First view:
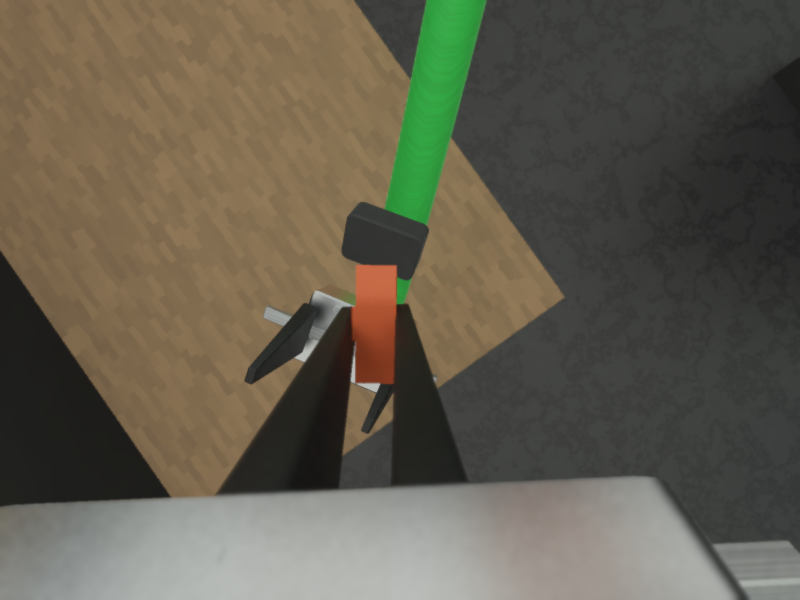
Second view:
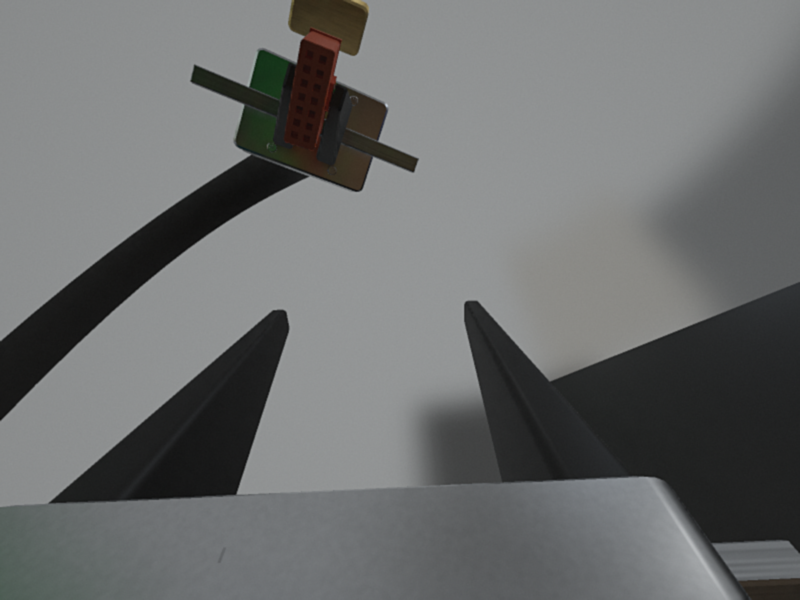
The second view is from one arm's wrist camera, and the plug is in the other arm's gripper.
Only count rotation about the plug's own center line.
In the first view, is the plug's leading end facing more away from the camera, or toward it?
Away
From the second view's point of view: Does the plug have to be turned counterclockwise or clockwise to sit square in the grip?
Clockwise
